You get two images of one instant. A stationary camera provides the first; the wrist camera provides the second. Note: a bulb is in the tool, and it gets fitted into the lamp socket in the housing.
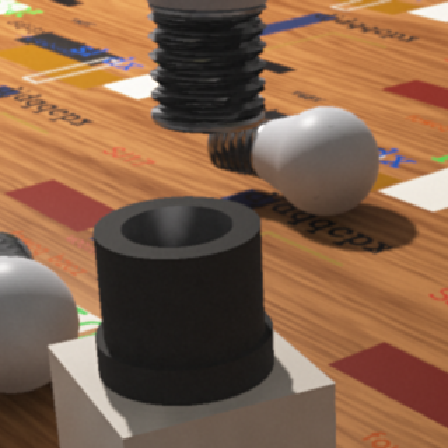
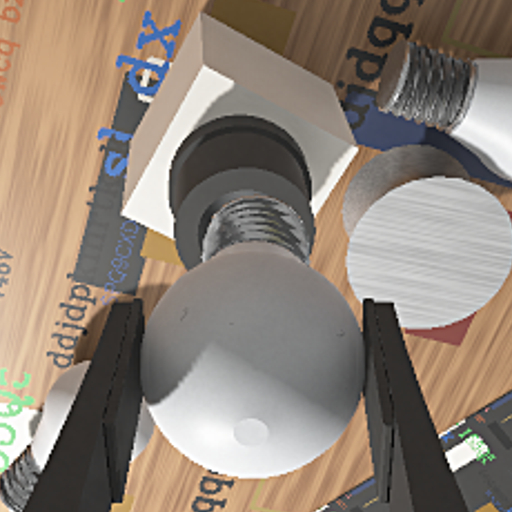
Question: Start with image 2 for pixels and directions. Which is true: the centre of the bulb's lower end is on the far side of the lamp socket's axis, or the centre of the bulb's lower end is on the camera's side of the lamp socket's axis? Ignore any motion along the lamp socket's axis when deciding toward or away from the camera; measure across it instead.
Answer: Camera's side
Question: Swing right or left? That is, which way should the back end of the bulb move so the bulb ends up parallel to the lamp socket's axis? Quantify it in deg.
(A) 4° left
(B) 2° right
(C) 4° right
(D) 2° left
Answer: C
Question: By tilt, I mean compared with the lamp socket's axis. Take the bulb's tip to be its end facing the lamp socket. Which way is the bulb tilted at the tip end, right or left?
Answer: Right
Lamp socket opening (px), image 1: (177, 226)
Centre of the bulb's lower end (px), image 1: (208, 120)
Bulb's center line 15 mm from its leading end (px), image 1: (207, 51)
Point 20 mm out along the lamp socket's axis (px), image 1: (171, 144)
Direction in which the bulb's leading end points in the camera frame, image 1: [0.00, 0.90, 0.43]
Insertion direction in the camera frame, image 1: [0.04, 0.87, 0.48]
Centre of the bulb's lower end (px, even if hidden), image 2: (256, 240)
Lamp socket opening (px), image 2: (245, 234)
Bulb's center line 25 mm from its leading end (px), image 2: (255, 290)
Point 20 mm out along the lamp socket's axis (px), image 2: (249, 268)
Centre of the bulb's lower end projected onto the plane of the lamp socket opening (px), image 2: (250, 194)
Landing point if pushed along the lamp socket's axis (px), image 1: (214, 237)
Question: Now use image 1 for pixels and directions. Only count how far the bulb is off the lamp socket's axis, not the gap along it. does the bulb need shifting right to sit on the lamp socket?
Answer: no
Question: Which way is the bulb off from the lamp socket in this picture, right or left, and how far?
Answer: Right, 9 mm
